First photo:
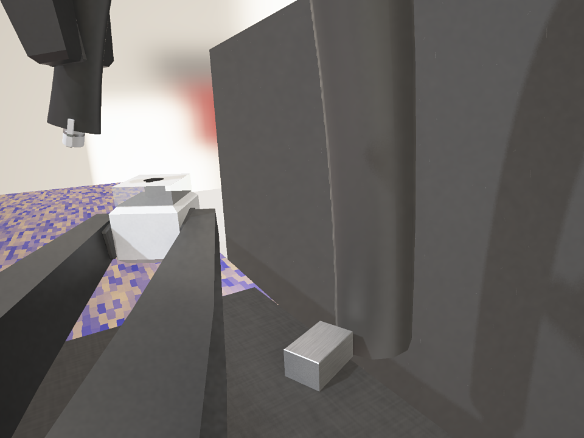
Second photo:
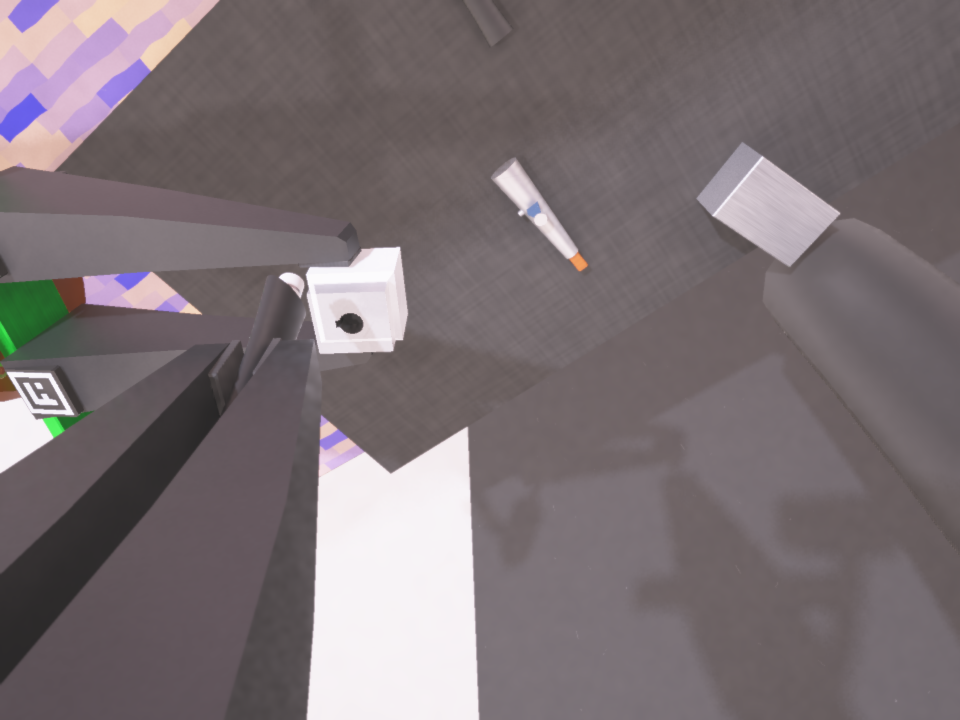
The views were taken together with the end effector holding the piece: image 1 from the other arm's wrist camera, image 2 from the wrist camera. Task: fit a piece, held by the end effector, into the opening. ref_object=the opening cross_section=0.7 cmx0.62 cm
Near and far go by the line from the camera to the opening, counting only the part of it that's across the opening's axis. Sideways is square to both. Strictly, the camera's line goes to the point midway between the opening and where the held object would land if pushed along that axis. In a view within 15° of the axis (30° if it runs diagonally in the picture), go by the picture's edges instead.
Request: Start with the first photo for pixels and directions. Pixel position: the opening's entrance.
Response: [153, 179]
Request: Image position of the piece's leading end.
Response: [73, 144]
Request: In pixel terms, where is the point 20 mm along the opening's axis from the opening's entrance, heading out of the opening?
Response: [143, 113]
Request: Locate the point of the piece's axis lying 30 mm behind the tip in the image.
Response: [81, 32]
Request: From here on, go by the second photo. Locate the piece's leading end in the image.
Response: [291, 281]
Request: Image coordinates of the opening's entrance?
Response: [351, 323]
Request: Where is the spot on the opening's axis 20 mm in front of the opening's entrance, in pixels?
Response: [336, 369]
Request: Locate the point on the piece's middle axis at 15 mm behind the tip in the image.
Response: [274, 334]
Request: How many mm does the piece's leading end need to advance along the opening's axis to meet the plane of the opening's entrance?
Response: 12 mm
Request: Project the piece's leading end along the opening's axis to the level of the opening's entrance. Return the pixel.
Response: [304, 257]
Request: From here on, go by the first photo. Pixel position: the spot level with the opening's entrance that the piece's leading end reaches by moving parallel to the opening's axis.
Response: [81, 187]
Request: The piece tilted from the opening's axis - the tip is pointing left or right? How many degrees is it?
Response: left, 14°
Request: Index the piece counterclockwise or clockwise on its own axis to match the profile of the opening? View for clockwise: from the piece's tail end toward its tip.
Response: clockwise
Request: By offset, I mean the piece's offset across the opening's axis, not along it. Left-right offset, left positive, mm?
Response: 20 mm
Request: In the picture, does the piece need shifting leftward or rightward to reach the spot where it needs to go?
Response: It needs shifting rightward.
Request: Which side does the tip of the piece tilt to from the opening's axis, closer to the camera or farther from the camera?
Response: farther
